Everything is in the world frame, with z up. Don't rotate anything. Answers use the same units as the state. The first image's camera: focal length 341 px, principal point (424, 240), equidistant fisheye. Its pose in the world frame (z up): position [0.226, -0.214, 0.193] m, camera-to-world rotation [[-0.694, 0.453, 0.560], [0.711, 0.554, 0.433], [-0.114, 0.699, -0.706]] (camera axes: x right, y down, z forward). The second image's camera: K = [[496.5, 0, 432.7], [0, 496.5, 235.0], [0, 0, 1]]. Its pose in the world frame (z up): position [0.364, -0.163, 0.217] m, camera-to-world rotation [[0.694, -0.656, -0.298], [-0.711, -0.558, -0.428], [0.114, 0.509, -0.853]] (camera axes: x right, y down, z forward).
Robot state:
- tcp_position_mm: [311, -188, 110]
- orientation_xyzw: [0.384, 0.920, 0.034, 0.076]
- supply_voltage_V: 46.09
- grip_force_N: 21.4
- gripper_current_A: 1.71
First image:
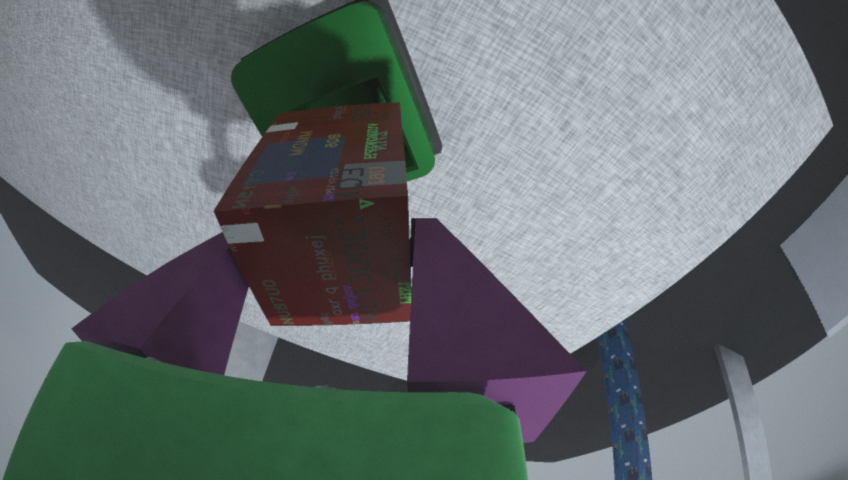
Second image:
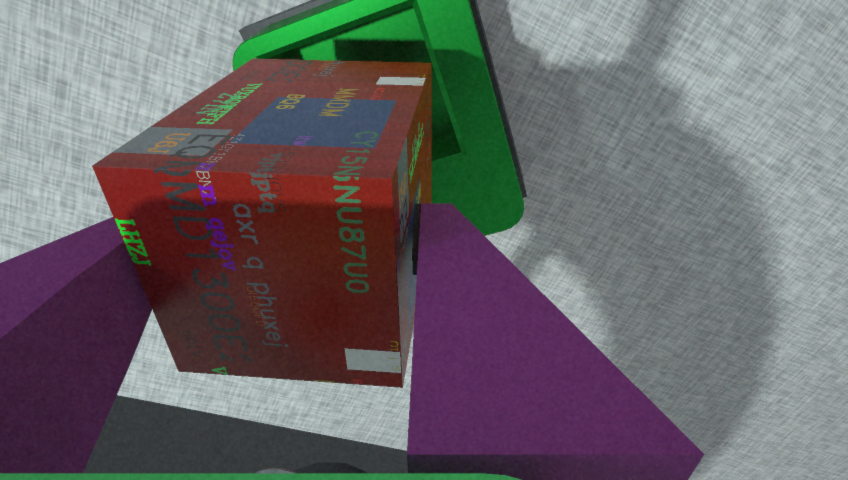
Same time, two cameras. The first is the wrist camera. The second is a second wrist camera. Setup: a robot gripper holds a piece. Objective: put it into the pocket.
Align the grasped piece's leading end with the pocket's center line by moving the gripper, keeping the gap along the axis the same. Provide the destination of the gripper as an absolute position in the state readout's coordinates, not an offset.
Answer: [315, -188, 110]
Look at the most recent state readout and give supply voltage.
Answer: 46.09 V
